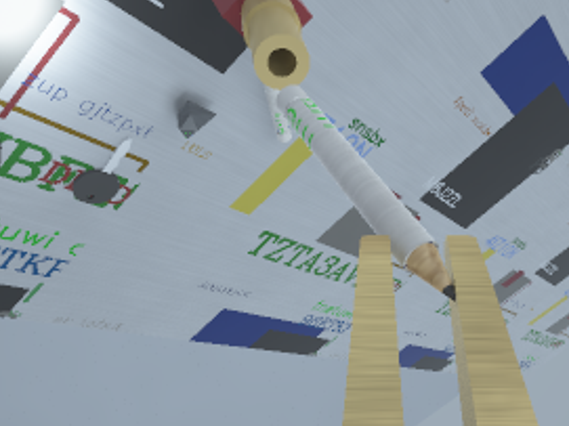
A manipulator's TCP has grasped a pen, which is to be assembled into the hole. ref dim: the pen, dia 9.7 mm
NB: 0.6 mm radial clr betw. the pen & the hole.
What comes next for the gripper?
Swing the pen's rear end 14° to the left and 12° nearer to the camera, pivoting on its leading end. Shift the pen 1.1 mm to the right and 0.8 mm further from the camera. Then slide it straight in.
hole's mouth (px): (282,62)
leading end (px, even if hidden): (289,97)
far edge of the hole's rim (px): (286,76)
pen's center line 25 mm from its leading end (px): (322,138)
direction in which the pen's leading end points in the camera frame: [-0.45, -0.62, 0.64]
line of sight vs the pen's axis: 36°
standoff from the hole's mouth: 35.2 mm
